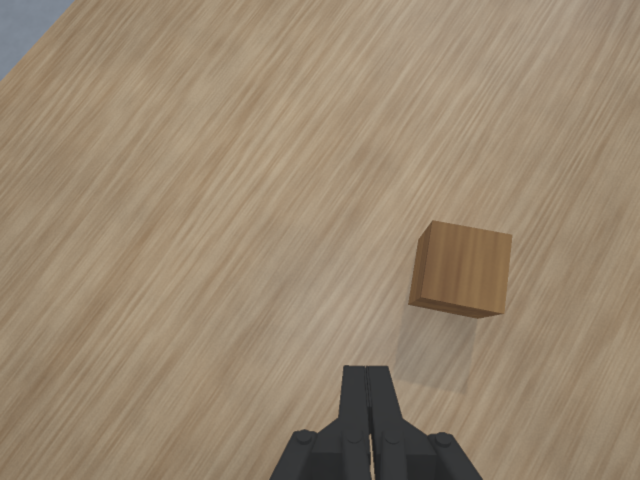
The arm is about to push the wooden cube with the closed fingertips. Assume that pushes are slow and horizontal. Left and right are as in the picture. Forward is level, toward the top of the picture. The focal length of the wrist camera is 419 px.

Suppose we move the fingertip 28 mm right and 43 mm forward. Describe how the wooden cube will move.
It slides, and turns clockwise by about 25° (seen from above).

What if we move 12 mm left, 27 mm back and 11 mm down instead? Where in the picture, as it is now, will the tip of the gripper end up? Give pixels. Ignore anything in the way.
(335, 448)

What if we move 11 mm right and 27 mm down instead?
(385, 374)
